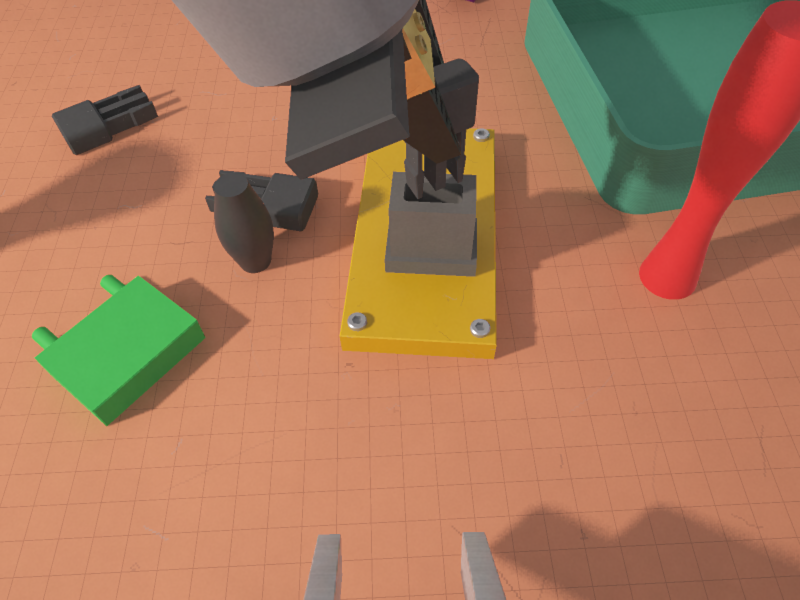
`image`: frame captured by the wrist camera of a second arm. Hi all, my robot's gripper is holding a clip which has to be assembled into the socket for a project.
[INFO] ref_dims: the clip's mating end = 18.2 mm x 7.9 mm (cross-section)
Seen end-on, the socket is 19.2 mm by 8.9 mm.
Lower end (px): [434, 182]
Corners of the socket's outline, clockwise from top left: [405, 181], [463, 183], [462, 203], [403, 201]
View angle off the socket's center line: 44.6 degrees
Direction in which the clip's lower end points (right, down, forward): [0.03, 0.55, 0.84]
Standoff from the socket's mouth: 4.7 mm
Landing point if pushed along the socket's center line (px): [434, 192]
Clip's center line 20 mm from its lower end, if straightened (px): [436, 133]
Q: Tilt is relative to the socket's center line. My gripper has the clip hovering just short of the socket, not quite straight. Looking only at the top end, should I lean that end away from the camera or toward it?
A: Away from the camera.
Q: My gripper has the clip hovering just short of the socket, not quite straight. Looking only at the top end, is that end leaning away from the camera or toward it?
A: Toward the camera.
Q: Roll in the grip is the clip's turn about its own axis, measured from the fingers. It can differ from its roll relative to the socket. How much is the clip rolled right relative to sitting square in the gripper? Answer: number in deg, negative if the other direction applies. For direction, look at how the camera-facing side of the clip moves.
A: 24.4
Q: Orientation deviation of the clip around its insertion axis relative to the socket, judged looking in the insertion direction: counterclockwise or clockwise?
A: counterclockwise
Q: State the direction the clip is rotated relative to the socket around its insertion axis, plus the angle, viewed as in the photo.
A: counterclockwise, 30.9°
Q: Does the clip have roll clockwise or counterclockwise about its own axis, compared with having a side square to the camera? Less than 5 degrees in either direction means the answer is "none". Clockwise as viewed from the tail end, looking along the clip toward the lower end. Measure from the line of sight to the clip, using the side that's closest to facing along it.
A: Counterclockwise
